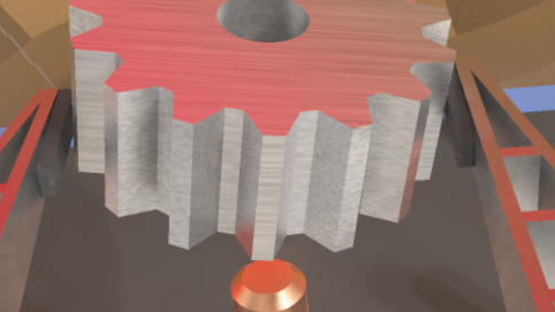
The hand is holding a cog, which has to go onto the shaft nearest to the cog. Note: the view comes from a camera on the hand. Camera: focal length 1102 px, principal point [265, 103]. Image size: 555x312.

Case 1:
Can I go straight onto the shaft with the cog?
No. Tilt the cog's back end 8° to the left and 2° further from the camera, pivoting on its leading end. Then slide it straight on.
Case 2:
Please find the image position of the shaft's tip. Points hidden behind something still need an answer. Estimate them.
[267, 276]
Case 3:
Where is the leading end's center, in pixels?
[253, 134]
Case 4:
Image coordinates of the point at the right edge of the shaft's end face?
[293, 273]
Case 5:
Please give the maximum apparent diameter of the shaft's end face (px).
51 px
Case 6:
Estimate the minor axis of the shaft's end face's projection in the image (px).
35 px
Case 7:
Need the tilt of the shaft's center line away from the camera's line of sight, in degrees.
47°
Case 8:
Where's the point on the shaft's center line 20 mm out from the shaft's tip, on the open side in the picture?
[258, 180]
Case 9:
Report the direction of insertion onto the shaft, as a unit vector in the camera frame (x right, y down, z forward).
[0.07, 0.83, 0.56]
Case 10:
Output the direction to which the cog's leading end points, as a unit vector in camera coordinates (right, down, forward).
[-0.07, 0.81, 0.58]
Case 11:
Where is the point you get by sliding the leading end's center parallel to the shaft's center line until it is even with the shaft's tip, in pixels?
[267, 276]
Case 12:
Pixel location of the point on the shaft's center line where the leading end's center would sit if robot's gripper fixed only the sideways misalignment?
[253, 134]
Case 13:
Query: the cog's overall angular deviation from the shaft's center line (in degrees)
9°
